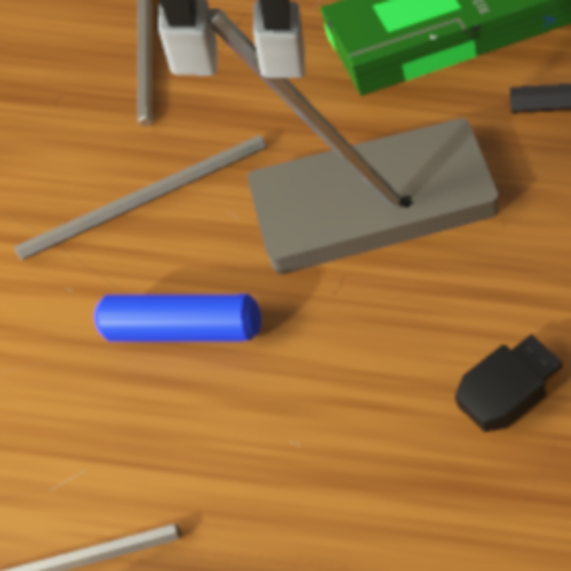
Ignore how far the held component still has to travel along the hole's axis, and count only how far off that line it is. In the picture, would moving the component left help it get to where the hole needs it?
No

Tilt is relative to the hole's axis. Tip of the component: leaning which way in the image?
Right

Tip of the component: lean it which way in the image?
Left
